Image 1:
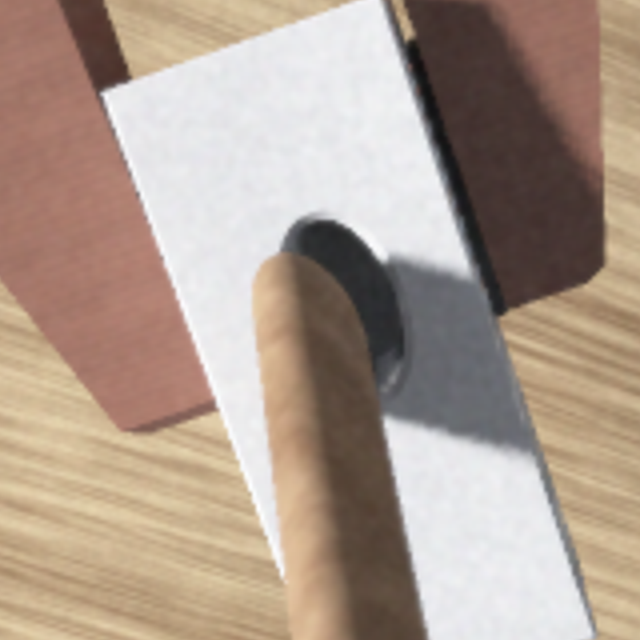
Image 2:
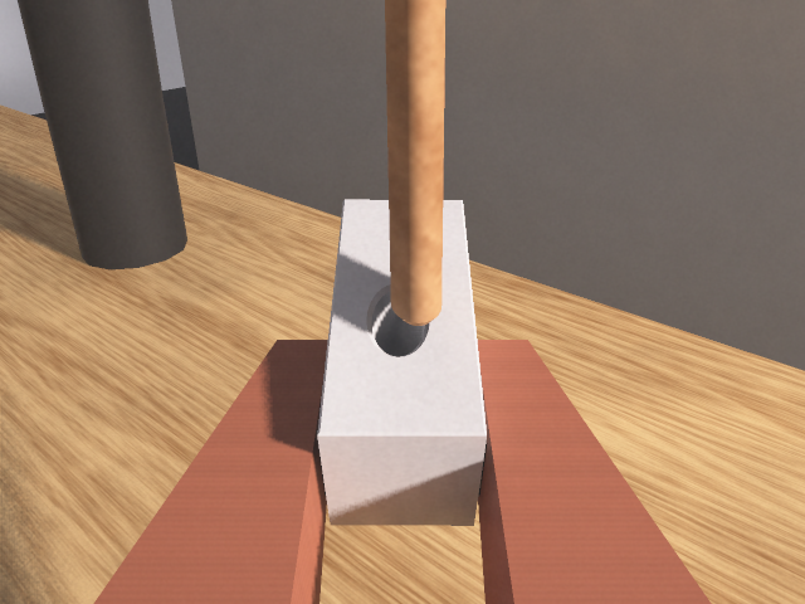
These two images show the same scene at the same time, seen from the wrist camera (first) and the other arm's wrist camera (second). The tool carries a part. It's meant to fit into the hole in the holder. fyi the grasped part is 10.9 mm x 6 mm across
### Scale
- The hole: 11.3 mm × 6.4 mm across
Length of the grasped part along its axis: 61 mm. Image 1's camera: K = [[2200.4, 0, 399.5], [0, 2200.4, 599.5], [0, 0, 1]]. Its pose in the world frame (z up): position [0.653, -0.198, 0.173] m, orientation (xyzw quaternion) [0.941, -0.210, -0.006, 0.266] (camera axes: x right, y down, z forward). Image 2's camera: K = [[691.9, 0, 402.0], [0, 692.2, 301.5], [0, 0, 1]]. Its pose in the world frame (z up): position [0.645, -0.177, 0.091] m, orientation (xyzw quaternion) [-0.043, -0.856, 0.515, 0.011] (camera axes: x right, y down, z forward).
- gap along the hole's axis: 2 mm
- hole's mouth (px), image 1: [345, 311]
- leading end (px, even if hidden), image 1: [309, 325]
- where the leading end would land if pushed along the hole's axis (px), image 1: [311, 321]
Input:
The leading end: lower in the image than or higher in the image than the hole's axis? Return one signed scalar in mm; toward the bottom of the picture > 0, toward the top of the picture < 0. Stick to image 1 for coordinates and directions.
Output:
+1
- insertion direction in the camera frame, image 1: [0.01, -0.27, 0.96]
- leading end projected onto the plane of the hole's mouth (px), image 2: [415, 319]
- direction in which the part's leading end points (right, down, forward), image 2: [0.01, 0.91, 0.41]
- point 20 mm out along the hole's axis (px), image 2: [397, 177]
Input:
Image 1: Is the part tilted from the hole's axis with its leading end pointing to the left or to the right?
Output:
left
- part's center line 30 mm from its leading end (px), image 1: [357, 611]
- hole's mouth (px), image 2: [398, 318]
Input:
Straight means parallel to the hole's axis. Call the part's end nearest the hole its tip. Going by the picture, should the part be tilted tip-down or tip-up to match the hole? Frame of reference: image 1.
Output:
tip-down
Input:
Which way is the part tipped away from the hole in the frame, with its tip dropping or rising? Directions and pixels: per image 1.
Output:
rising
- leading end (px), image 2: [416, 308]
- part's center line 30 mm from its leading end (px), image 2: [415, 37]
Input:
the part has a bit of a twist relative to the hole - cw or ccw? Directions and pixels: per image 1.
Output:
ccw
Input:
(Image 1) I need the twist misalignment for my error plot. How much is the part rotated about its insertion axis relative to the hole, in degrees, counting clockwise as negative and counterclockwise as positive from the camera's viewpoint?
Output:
4°
